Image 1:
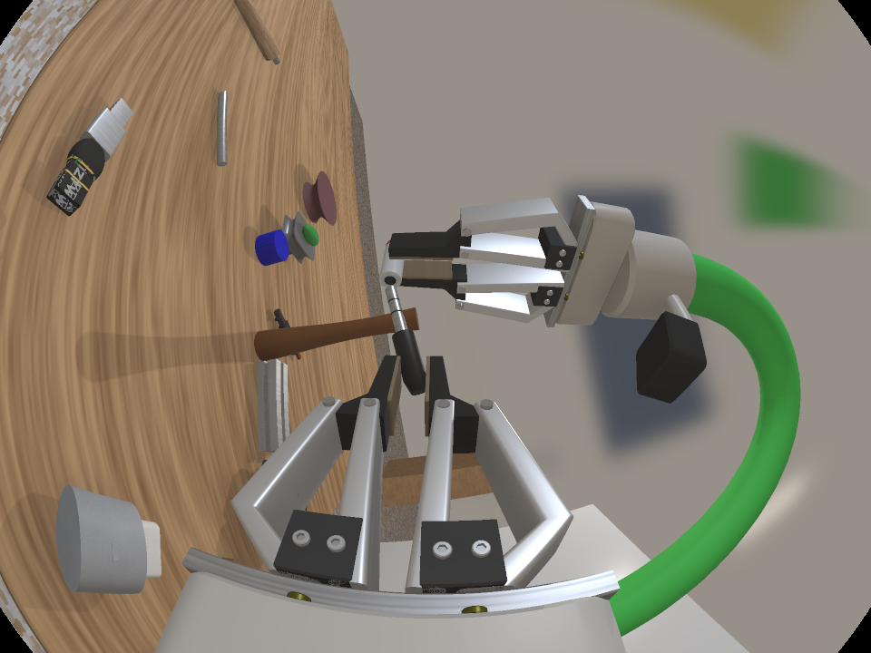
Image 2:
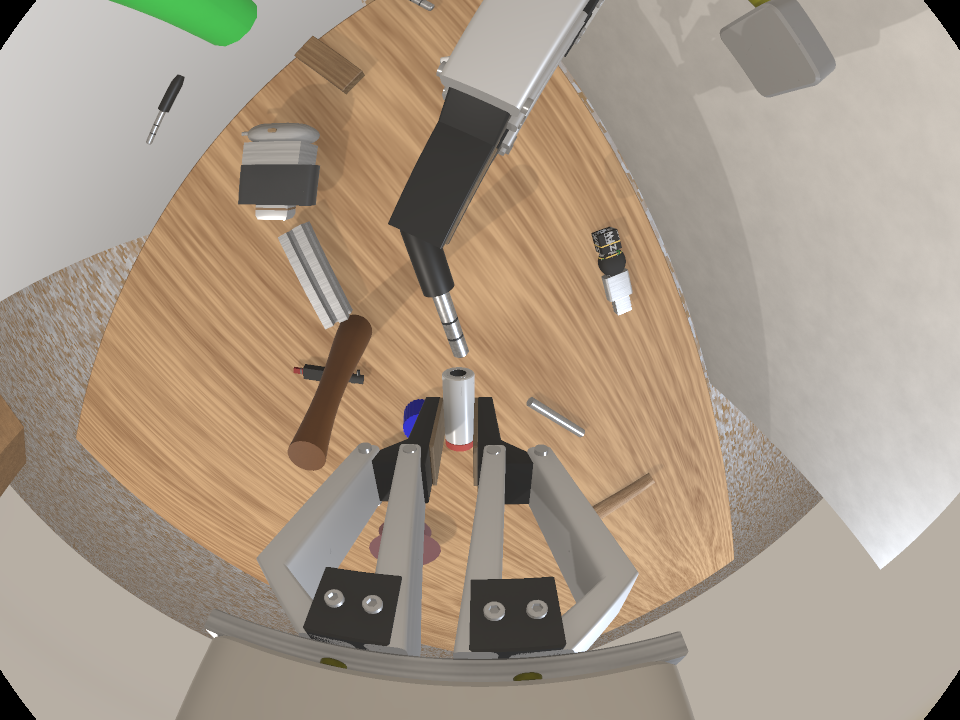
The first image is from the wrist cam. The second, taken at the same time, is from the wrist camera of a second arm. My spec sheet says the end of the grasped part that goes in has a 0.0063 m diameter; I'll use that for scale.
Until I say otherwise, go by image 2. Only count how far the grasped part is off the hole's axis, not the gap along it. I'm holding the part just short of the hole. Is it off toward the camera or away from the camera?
It's off toward the camera.
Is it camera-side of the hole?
Yes.
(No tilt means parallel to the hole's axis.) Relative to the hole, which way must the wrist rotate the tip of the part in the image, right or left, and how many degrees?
Left, 15 degrees
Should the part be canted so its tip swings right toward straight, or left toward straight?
Left
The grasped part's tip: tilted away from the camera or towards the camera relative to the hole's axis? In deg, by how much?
16 deg away
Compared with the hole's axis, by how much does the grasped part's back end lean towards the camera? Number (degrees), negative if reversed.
16
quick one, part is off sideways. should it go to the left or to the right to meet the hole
to the left
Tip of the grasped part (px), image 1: [390, 288]
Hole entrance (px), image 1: [390, 280]
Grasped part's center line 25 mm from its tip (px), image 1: [400, 326]
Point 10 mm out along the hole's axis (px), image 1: [388, 292]
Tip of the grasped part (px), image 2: [461, 354]
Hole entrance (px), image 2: [458, 373]
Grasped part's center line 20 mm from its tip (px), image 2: [446, 312]
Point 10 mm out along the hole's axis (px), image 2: [457, 350]
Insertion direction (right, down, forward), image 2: [0.00, 0.93, 0.37]
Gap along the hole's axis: 8.6 mm
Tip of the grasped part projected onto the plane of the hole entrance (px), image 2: [462, 374]
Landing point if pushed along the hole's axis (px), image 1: [391, 278]
